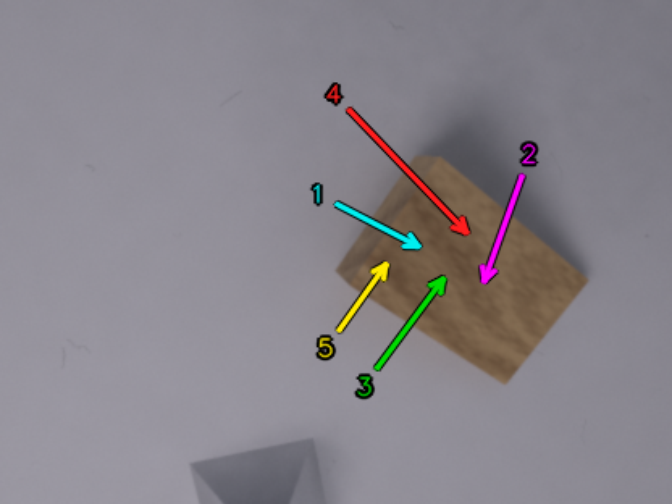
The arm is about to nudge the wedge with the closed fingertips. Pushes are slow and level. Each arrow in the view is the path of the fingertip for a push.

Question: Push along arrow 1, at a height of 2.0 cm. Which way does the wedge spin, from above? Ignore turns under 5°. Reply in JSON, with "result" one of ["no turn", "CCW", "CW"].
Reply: {"result": "no turn"}

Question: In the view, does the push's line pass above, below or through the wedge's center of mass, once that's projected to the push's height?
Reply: Through it

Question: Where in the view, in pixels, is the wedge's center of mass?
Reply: (445, 262)

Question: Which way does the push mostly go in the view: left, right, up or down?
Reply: right
